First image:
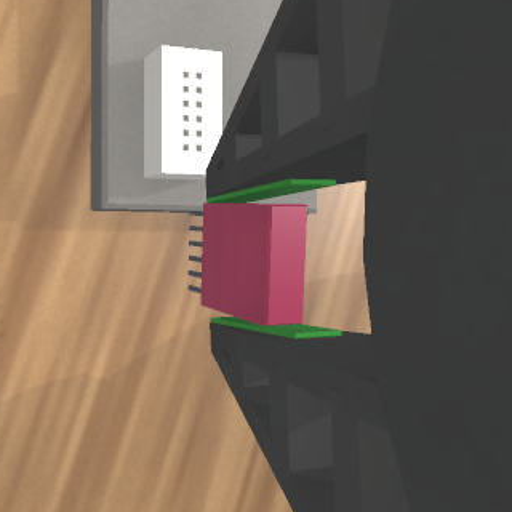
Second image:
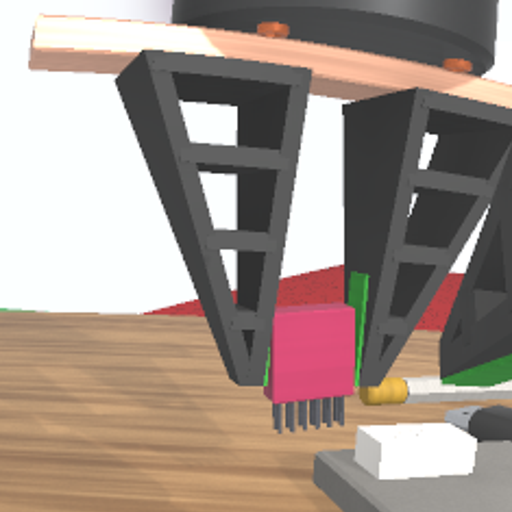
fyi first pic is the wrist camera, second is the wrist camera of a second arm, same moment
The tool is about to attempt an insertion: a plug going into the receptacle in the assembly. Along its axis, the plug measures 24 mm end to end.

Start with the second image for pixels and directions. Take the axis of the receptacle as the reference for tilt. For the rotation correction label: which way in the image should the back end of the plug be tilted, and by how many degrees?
Right, 3°

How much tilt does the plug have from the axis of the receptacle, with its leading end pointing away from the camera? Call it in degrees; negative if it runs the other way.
4

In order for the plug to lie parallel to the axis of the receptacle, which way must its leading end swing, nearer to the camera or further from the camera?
Nearer

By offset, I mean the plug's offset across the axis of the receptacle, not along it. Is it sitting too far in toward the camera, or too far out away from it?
Too far in toward the camera

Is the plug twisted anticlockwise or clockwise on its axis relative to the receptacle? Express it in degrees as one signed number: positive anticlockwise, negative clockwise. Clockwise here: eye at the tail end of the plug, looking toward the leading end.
1

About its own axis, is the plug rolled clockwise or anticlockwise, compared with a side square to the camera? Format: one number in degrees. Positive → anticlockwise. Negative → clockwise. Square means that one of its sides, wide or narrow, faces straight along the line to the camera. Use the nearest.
22

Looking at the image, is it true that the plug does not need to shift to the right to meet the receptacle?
No

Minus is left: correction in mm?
21.8 mm
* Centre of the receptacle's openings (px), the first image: [192, 111]
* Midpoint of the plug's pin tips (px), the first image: [197, 250]
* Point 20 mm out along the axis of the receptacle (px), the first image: [259, 80]
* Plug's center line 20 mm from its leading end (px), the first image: [270, 262]
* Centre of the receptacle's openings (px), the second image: [417, 432]
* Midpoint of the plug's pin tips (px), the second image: [308, 427]
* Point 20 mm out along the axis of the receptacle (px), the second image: [427, 338]
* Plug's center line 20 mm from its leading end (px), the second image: [308, 326]
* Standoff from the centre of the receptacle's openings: 2.1 mm
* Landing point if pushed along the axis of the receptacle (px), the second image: [307, 437]
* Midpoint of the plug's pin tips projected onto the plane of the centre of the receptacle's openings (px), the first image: [191, 250]

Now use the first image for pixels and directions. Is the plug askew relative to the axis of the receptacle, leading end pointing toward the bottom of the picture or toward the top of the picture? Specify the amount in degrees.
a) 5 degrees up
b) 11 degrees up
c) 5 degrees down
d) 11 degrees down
a

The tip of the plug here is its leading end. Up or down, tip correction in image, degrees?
Down 5°

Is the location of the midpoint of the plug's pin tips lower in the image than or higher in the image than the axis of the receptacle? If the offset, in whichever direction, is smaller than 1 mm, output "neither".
Lower

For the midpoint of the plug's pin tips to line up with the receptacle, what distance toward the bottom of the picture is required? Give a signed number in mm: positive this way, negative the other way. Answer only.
-23.5
